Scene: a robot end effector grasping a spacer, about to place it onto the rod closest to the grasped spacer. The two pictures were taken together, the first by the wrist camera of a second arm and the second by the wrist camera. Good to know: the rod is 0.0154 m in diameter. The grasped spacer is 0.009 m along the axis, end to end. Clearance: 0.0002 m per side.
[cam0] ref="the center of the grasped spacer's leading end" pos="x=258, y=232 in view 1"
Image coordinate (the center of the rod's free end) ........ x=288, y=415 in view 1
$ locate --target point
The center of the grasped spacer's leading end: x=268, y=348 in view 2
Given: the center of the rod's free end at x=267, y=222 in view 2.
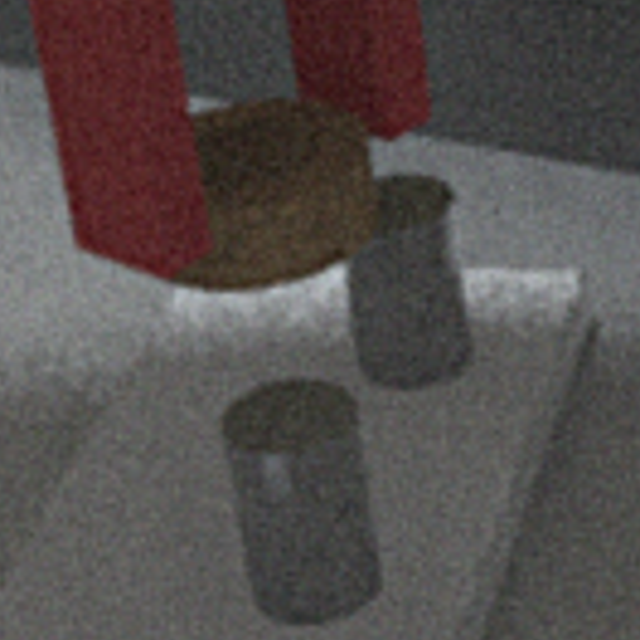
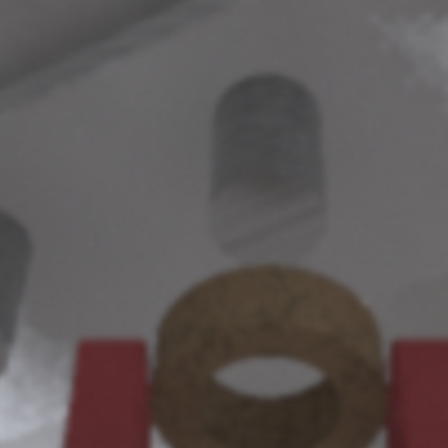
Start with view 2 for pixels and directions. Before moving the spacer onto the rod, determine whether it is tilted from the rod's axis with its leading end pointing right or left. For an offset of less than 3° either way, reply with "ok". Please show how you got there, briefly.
Leading end at x=268, y=348
10 mm back along its center line: x=268, y=413
If it were straight, that would be at x=268, y=413
The difference has a component of 0.0 px right
At about 9.2 px/mm, that's 0.0 / 9.2 = 0.0 mm
Its rear end leans asin(0.0 / 10) = 0° that way
Answer: ok

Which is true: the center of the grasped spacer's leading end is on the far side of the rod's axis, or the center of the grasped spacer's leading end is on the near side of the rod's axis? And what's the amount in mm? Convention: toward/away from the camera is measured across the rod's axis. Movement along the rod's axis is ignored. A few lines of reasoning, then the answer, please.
View 2: leading end at x=268, y=348, rod at x=267, y=222
View 1: leading end at x=258, y=232, rod at x=288, y=415
Let g be the gap along the axis, d the offset away from view 2's camera, and s the offset to the right in view 2
s ≈ 0.2 mm
In view 2 it looks 14.4 mm out along the axis: 0.63 g + 0.78 d = 14.4
In view 1 it looks 0.0 mm across the axis (right is positive): -0.66 d - 0.75 s = 0.0
Solving: g = 23.1 mm, d = -0.2 mm
Answer: 0.2 mm to the near side
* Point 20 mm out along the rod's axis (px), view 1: x=262, y=256
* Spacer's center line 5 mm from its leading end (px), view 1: x=251, y=190
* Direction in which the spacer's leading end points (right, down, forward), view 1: [0.07, 0.81, 0.58]
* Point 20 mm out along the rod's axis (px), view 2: x=267, y=330
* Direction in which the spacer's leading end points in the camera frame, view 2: [0.00, -0.63, 0.77]
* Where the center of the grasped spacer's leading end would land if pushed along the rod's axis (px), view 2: x=268, y=221
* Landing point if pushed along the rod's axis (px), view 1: x=288, y=416
